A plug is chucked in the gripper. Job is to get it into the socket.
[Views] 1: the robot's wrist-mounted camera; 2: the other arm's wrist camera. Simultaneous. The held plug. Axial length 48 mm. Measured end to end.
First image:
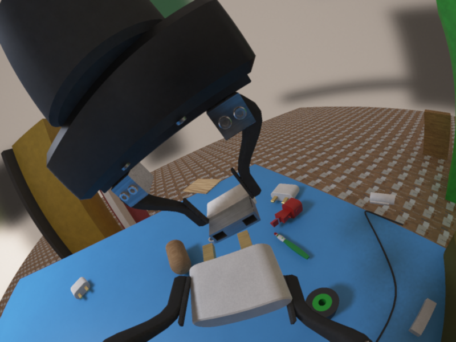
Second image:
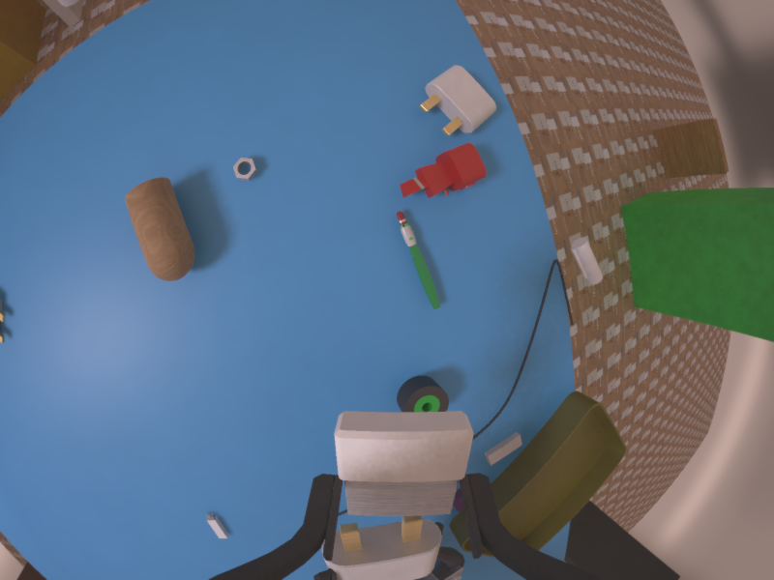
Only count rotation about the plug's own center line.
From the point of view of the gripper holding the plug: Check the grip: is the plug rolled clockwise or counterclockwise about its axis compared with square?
Counterclockwise

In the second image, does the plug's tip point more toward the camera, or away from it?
Toward

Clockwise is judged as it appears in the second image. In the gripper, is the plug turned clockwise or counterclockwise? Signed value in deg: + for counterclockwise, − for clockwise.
-21

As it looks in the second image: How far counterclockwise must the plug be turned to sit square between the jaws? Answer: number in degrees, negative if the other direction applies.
21

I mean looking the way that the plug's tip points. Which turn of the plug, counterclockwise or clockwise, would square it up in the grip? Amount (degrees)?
21 degrees clockwise
